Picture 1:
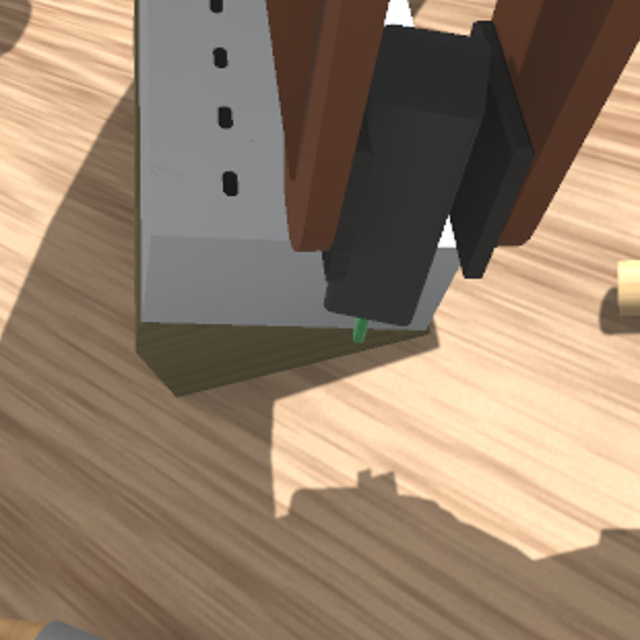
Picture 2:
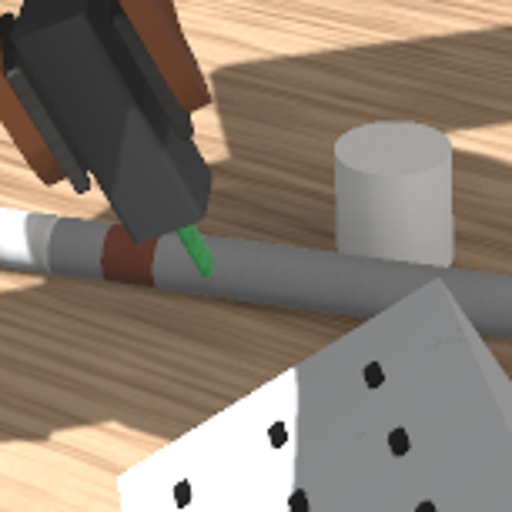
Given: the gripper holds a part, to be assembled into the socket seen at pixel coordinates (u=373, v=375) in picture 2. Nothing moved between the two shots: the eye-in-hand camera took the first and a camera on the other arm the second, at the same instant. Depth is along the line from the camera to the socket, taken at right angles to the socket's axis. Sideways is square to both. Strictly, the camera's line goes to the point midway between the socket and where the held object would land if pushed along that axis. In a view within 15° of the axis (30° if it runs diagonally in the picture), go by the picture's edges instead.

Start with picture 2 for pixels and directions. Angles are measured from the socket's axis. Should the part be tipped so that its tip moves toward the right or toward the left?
Its tip should move toward the right.
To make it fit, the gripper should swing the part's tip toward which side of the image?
Right
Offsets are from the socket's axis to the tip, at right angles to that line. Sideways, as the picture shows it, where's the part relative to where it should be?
Too far left
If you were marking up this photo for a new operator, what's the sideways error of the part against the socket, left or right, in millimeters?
Left, 9 mm
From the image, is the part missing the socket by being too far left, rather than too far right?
Yes
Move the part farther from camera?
No
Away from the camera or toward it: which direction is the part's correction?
Toward the camera.
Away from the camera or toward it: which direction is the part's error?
Away from the camera.
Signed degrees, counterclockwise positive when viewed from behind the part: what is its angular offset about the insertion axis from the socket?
-15.6
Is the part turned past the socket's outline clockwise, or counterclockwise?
clockwise
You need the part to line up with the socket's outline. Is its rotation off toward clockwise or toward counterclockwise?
It's off toward clockwise.
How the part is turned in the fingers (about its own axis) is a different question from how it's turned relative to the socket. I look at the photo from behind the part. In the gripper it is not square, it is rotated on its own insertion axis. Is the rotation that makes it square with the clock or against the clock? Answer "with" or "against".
against
